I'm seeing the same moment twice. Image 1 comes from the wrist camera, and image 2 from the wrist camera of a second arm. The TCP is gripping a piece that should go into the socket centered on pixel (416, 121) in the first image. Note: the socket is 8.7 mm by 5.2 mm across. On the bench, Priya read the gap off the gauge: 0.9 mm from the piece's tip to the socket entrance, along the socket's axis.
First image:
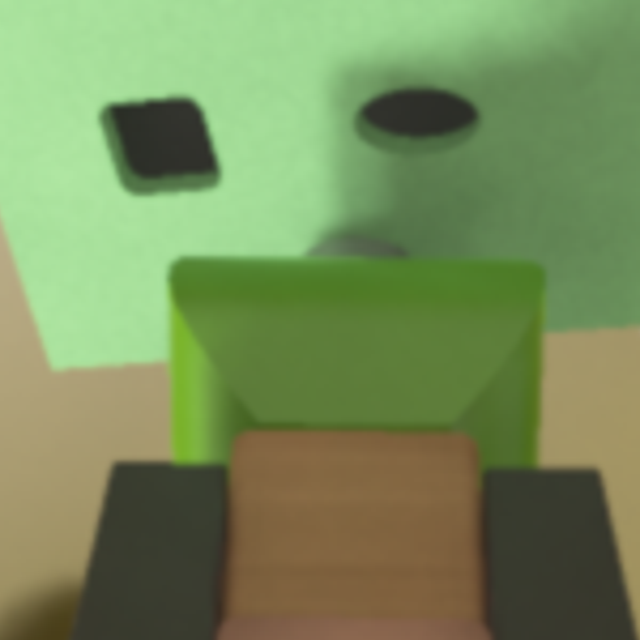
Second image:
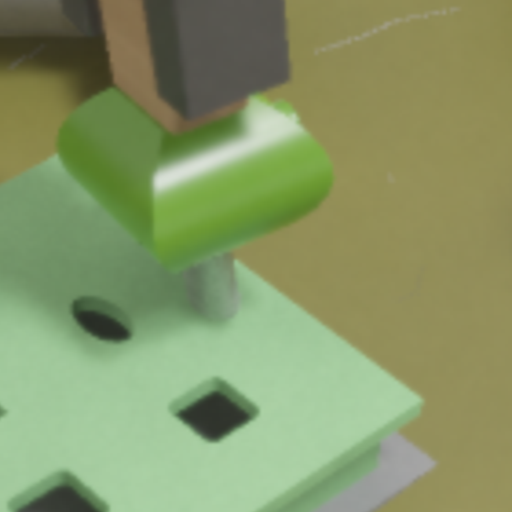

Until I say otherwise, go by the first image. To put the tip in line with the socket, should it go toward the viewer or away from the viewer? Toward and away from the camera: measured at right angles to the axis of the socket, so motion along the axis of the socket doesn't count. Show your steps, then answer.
The first image: tip at (356, 267), socket at (416, 121)
The second image: tip at (213, 301), socket at (102, 319)
Let g be the gap along the axis, d the offset away from the first image's camera, and s the offset to the right in the first image
s ≈ -0.7 mm
In the first image it looks 10.7 mm out along the axis: 0.55 g + 0.83 d = 10.7
In the second image it looks 12.1 mm across the axis (right is positive): 0.98 d - 0.2 s = 12.1
Solving: g = 1.0 mm, d = 12.2 mm
Answer: Toward
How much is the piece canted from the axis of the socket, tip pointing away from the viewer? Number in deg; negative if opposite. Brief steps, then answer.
Tip at (356, 267)
30 mm back along its center line: (354, 532)
If it were straight, that would be at (259, 554)
The difference has a component of 45.1 px toward the viewer
At about 12.77 px/mm, that's 45.1 / 12.77 = 3.5 mm
Its rear end leans asin(3.5 / 30) = 7° that way, so its tip points away from the viewer
Answer: +7
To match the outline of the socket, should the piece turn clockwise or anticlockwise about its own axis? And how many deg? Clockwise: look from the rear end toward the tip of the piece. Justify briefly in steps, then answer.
Across its tip, its midline runs from (298, 266) to (414, 267)
Matched to the socket, that would run from (299, 278) to (412, 256)
So it's rolled about 13° clockwise
Answer: 13° anticlockwise
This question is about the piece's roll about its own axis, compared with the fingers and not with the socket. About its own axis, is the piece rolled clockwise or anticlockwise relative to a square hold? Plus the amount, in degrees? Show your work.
Across its tip, its midline runs from (298, 266) to (414, 267)
Square in the fingers, that would run from (298, 266) to (414, 267)
So it's rolled about 0°
Answer: 0°
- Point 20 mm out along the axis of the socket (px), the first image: (358, 296)
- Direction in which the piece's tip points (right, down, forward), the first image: [0.05, -0.44, 0.89]
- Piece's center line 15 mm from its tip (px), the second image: (195, 185)
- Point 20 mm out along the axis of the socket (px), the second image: (100, 176)
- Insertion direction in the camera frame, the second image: [-0.02, 0.69, 0.73]
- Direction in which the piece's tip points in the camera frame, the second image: [0.14, 0.77, 0.62]
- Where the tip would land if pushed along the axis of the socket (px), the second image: (213, 307)
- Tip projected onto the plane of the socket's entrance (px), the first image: (358, 259)
